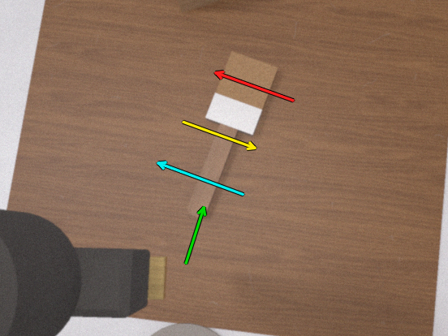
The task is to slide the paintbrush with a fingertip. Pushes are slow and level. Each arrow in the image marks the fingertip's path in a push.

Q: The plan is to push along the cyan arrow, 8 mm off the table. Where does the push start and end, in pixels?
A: From (242, 194) to (158, 163)

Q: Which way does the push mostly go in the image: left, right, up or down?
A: left

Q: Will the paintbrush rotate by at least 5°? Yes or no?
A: Yes
